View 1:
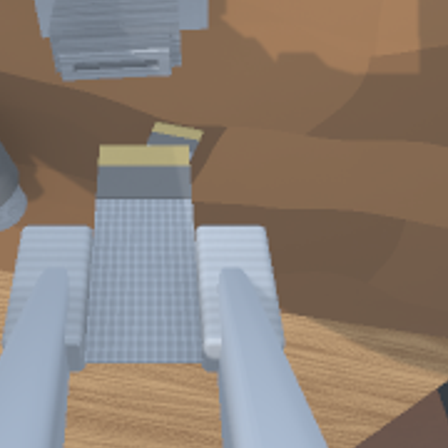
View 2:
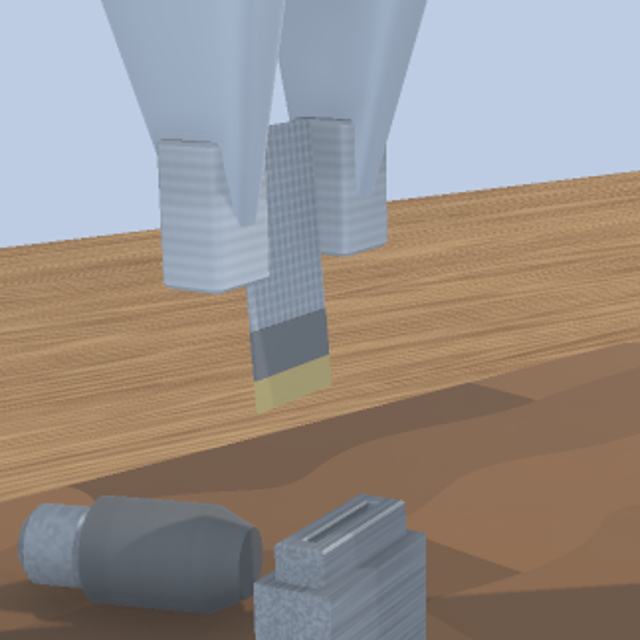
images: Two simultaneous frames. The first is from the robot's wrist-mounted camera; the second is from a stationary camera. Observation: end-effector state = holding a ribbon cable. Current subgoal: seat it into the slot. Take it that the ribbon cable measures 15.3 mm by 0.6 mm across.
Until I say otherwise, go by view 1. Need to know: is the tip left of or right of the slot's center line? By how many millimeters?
Right, 5.8 mm
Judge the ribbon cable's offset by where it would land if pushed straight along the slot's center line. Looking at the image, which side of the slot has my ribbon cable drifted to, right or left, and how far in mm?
Right, 5.8 mm
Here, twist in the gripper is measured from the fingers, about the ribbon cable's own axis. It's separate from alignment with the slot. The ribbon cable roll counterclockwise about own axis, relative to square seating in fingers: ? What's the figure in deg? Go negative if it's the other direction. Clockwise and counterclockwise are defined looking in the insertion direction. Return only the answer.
0
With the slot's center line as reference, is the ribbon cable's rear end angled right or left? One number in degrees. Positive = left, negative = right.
0
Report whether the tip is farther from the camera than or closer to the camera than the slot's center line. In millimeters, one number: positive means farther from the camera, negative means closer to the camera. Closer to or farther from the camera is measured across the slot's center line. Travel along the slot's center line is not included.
2.7
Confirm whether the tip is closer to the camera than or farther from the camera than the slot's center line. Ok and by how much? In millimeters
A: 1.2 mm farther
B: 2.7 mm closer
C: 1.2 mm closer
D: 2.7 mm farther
D
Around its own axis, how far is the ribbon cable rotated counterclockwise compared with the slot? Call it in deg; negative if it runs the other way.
-4
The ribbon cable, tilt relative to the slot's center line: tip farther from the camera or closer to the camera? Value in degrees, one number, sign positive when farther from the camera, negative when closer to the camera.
-4
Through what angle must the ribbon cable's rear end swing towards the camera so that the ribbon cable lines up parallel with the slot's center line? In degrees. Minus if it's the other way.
4
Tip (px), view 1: (144, 146)
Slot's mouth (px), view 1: (115, 66)
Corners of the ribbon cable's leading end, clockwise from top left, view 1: (100, 145), (188, 145), (187, 147), (100, 148)
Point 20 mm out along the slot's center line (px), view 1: (110, 148)
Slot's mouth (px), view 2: (342, 520)
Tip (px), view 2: (295, 398)
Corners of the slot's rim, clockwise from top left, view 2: (304, 539), (367, 501), (378, 502), (315, 541)
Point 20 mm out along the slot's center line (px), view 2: (339, 369)
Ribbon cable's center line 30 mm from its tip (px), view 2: (274, 153)
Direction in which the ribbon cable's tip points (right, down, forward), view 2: [0.07, 0.96, 0.25]
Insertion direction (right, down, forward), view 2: [0.01, 0.96, 0.29]
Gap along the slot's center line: 17.2 mm
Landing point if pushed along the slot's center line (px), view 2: (298, 529)
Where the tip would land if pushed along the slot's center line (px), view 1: (144, 77)
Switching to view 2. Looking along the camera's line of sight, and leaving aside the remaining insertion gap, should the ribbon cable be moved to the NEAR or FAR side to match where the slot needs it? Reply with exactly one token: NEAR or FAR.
FAR
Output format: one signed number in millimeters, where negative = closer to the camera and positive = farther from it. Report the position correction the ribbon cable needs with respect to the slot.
3.0
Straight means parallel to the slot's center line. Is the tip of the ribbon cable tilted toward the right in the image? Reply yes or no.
yes
